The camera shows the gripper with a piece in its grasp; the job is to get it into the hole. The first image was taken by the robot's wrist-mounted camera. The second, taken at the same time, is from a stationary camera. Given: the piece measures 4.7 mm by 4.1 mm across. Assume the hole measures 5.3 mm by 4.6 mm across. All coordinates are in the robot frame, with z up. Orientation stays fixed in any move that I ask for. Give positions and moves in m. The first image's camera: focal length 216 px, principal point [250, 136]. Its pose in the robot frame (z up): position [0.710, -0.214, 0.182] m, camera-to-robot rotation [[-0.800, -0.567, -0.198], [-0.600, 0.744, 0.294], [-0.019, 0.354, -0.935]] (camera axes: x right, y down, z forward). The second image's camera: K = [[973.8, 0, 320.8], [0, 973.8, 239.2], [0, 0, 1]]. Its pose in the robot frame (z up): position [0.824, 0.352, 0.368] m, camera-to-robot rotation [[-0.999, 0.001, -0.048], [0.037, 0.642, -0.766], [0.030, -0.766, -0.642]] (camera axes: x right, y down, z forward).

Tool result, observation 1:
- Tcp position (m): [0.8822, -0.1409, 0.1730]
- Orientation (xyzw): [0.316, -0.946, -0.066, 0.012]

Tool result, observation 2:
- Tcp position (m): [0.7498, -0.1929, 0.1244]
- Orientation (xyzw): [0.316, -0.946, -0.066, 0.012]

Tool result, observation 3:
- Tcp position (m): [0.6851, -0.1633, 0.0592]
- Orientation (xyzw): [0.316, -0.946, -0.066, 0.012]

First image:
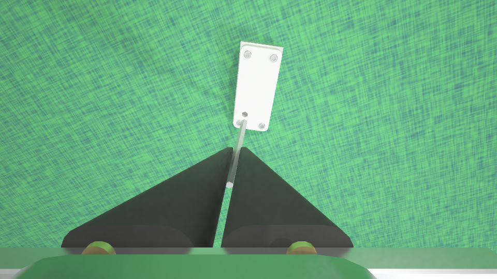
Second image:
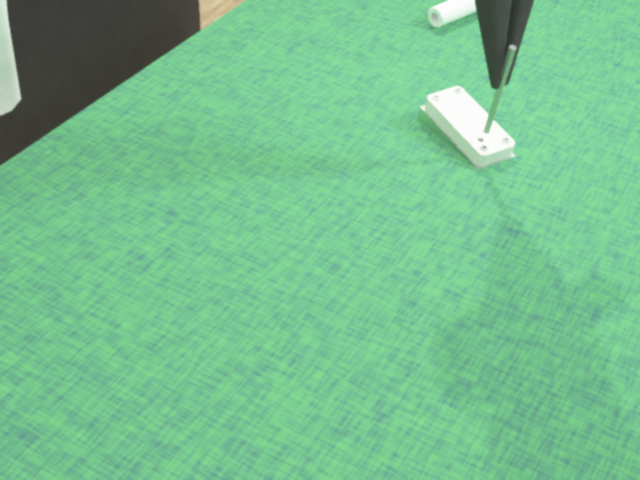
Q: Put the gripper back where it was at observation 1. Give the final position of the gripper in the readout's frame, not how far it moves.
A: [0.8822, -0.1409, 0.1730]

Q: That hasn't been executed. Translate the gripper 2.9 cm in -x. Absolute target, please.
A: [0.6561, -0.1633, 0.0592]
